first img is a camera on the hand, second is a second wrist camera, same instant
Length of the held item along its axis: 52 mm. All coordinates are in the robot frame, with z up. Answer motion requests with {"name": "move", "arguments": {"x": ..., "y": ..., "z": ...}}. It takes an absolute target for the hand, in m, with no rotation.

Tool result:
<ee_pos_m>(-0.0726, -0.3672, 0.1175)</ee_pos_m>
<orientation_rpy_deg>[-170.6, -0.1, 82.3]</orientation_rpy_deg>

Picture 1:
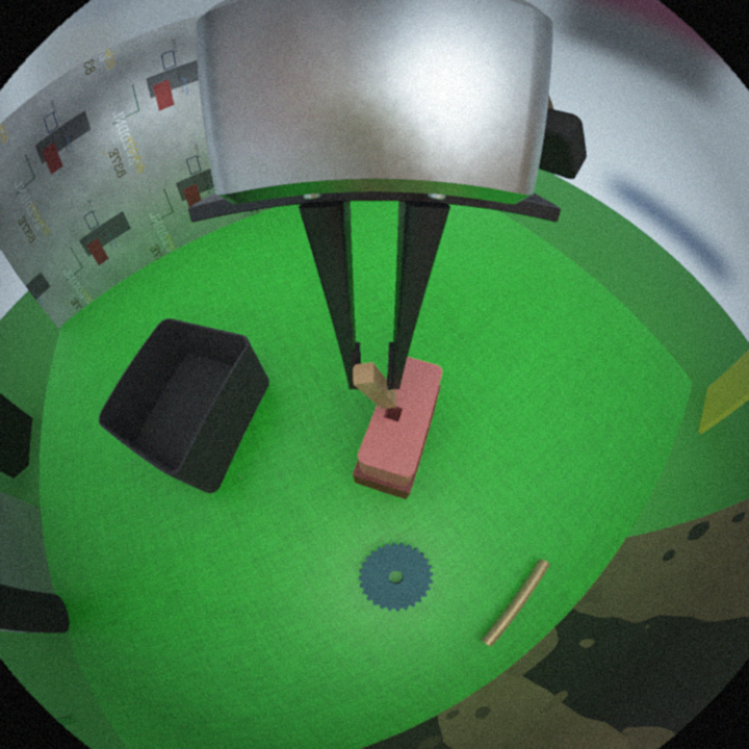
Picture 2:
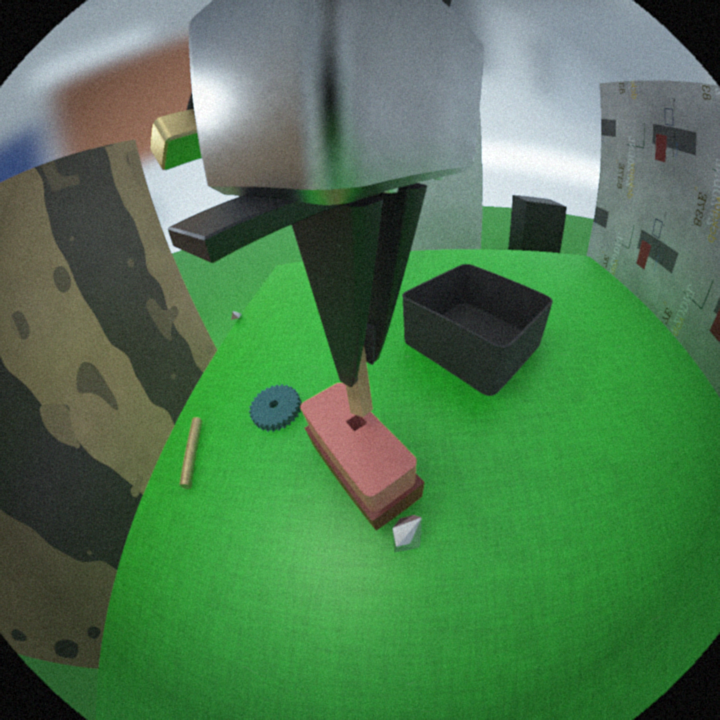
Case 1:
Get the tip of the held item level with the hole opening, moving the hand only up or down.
{"name": "move", "arguments": {"x": -0.0726, "y": -0.3672, "z": 0.1073}}
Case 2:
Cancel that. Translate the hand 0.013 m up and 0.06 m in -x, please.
{"name": "move", "arguments": {"x": -0.1326, "y": -0.3672, "z": 0.1305}}
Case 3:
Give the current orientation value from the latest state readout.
[-170.6, -0.1, 82.3]
